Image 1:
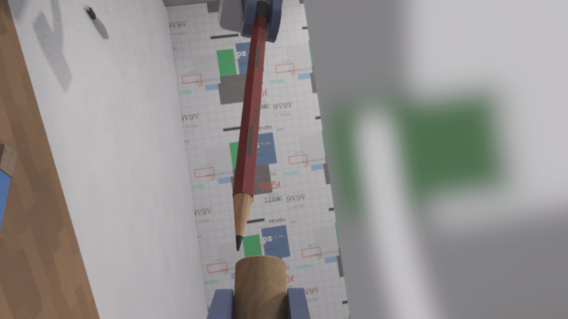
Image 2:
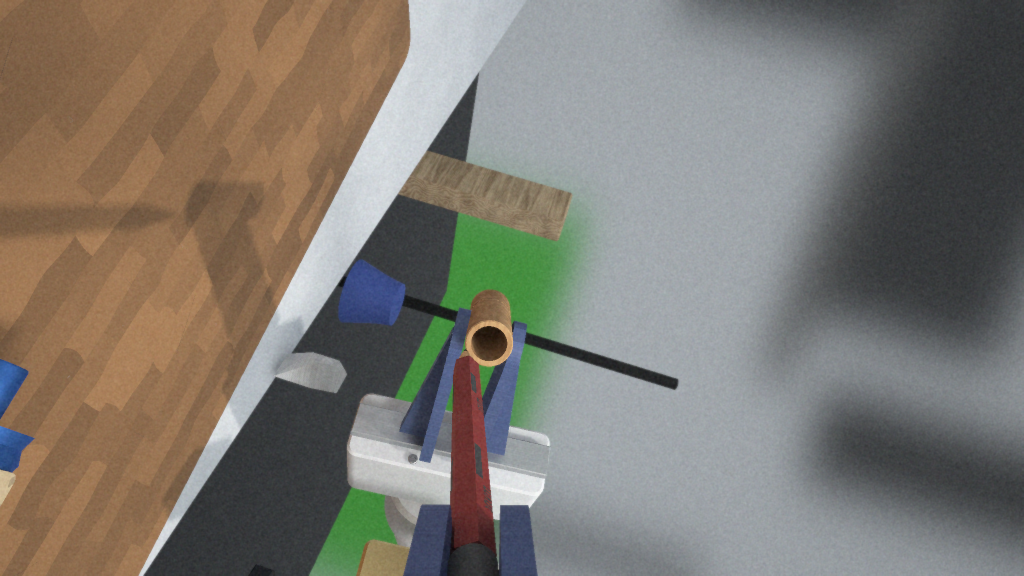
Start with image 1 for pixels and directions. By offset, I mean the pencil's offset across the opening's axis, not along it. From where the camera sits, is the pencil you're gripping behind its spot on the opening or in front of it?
In front

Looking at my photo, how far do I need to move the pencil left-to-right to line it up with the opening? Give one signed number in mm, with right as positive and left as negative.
+7.6 mm

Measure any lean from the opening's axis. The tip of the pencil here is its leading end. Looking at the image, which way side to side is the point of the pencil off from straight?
Left
